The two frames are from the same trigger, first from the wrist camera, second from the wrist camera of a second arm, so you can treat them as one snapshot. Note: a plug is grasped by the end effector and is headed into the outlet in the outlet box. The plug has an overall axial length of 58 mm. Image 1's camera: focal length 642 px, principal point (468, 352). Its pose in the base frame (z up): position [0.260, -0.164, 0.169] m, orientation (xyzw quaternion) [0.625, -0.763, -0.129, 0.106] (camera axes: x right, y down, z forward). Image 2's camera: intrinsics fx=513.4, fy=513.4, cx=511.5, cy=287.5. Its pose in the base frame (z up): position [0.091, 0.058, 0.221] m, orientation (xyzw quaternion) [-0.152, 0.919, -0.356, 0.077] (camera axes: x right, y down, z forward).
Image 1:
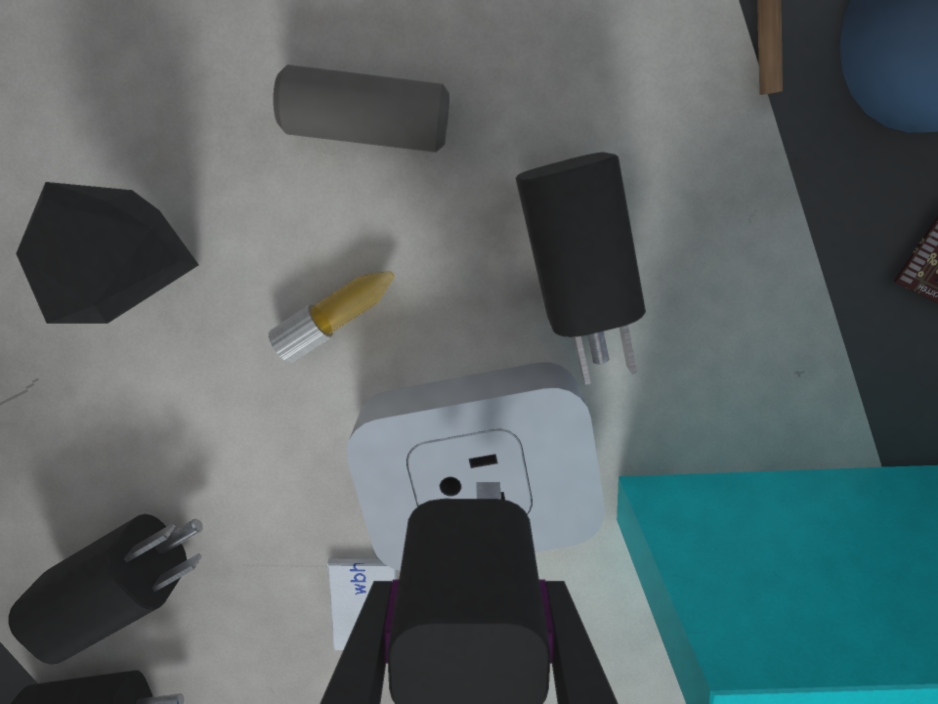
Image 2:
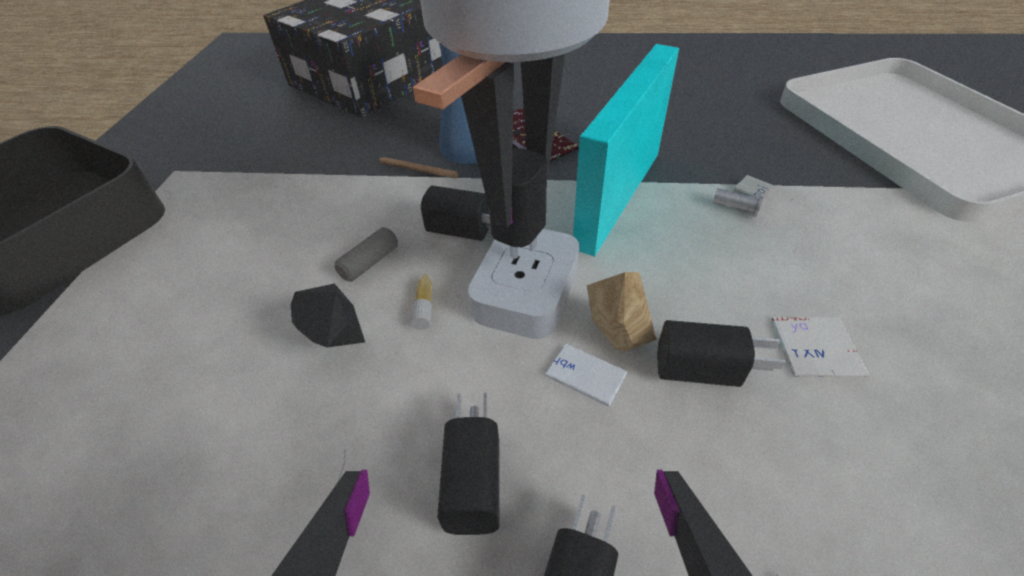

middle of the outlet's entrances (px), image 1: (470, 483)
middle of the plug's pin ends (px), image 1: (469, 504)
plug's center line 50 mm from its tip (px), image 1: (469, 644)
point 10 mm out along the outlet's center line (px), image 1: (470, 501)
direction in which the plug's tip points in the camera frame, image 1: [0.00, -0.33, 0.94]
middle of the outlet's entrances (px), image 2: (522, 268)
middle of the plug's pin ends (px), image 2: (519, 250)
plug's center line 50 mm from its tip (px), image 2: (517, 177)
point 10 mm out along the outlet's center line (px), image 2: (522, 255)
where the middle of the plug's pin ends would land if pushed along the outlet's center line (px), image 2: (520, 267)
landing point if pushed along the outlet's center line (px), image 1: (469, 477)
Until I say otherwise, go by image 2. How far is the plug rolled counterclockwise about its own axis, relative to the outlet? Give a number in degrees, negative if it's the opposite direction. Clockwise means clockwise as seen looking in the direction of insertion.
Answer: -11
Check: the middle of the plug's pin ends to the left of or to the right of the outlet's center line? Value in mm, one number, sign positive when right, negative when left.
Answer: -2
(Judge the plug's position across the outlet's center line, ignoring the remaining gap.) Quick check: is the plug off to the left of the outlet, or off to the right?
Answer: It's off to the left.
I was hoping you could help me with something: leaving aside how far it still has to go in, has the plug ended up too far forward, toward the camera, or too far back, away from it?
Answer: back
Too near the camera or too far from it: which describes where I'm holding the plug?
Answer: Too far from it.
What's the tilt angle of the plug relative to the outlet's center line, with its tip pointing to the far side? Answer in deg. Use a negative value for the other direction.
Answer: 0
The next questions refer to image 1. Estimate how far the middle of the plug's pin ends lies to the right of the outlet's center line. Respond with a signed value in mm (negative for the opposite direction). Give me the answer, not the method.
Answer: 0
